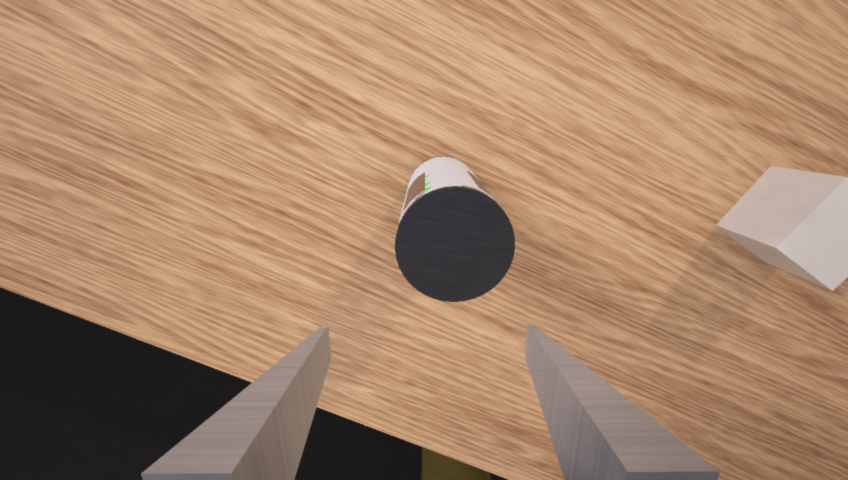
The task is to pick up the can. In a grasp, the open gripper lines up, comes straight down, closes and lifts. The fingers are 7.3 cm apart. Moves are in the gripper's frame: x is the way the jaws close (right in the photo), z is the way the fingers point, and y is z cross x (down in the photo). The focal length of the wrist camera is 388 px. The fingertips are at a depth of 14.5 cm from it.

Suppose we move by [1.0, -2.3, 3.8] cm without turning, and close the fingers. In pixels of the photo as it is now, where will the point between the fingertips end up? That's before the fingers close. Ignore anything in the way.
[450, 248]

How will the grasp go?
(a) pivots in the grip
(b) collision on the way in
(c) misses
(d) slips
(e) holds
e

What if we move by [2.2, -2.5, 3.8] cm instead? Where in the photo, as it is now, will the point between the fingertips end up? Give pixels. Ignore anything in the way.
[475, 243]

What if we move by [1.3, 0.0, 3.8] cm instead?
[454, 295]

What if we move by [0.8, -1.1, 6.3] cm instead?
[441, 254]

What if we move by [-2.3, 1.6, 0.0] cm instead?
[368, 377]

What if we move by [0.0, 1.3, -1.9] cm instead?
[428, 406]

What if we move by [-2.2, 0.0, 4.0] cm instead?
[379, 294]

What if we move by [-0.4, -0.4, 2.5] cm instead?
[418, 300]
